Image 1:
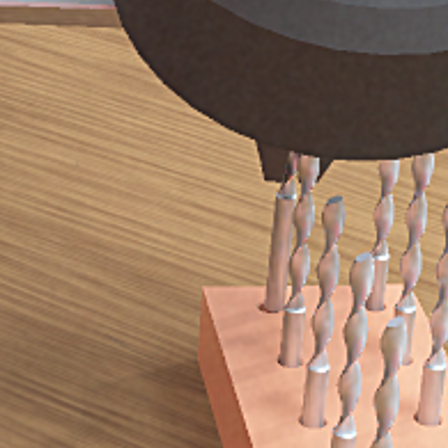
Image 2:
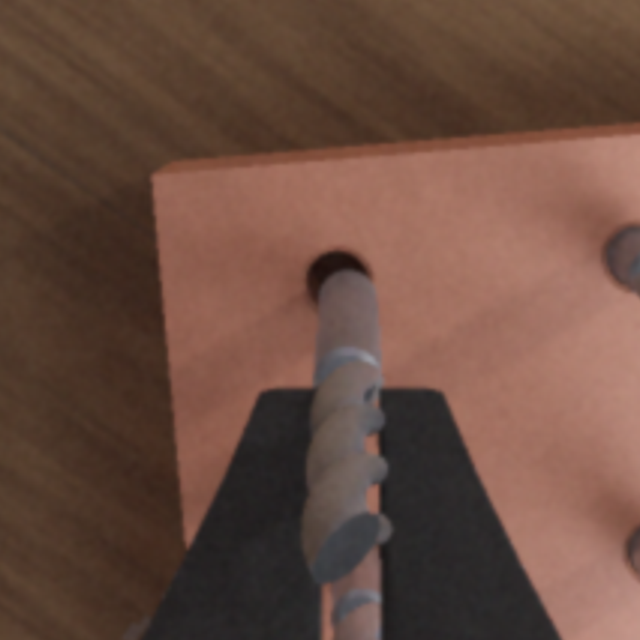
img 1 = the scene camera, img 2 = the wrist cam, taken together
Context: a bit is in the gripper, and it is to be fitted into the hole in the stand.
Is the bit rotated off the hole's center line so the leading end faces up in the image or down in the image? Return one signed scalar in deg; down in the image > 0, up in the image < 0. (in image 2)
-4

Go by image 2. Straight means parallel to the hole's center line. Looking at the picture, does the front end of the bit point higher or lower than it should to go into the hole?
higher

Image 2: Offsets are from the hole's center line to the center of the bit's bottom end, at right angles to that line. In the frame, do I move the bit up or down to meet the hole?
up
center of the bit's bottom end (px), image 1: (274, 308)
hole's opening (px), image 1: (269, 306)
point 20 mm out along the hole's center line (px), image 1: (277, 219)
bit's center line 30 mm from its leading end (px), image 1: (287, 180)
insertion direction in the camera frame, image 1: [-0.04, 0.92, 0.39]
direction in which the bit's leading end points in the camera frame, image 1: [-0.05, 0.89, 0.46]
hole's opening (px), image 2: (337, 282)
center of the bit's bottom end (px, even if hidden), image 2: (348, 298)
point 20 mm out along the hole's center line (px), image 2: (333, 317)
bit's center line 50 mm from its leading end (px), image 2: (346, 486)
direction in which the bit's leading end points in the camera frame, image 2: [0.00, -0.16, 0.99]
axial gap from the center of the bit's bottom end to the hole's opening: 0 mm
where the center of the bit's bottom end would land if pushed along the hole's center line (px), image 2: (348, 297)
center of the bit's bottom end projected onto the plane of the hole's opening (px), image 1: (274, 309)

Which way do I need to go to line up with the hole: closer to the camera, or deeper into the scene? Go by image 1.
Deeper into the scene.

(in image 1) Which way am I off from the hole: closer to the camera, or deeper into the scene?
Closer to the camera.
